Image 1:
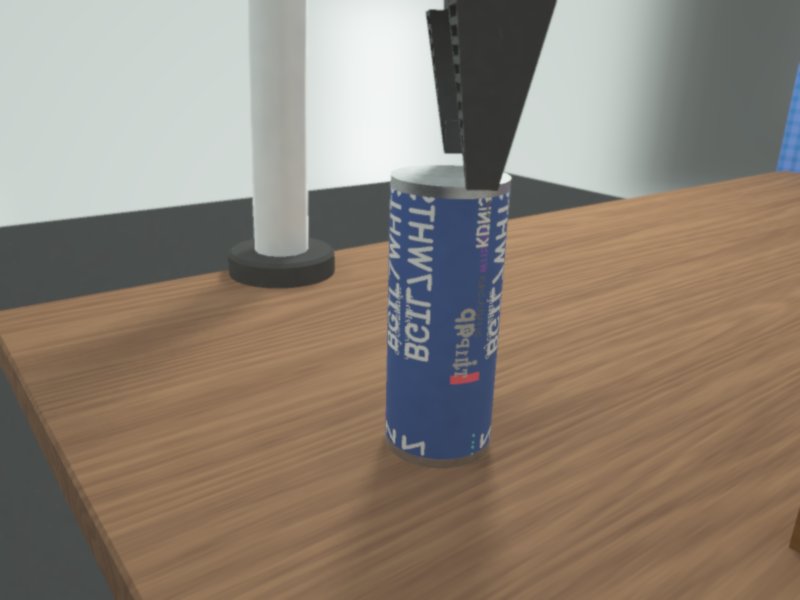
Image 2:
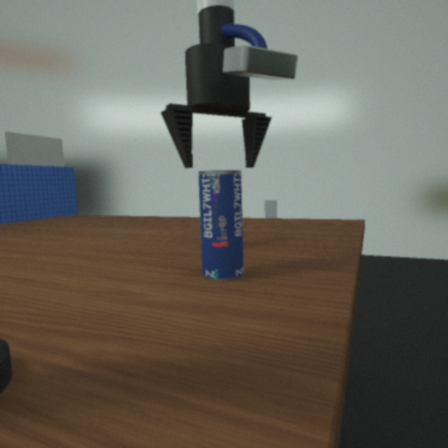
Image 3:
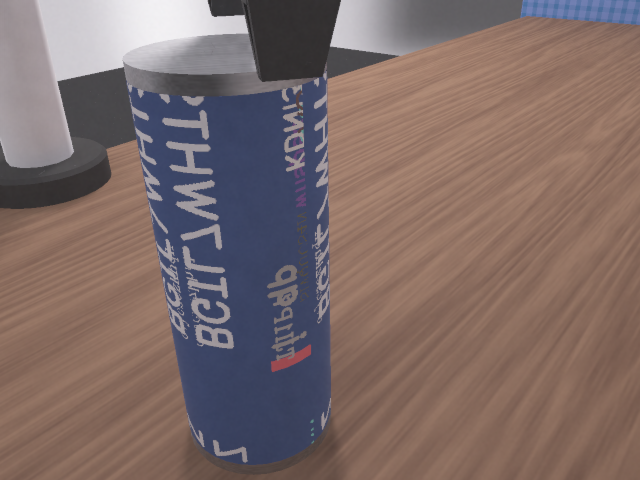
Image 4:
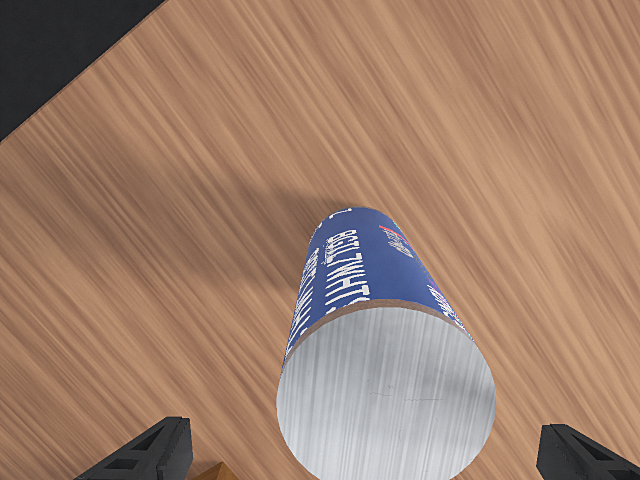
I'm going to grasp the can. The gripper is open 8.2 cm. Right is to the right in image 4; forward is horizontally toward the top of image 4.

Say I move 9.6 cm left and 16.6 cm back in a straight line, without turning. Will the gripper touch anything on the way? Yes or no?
No
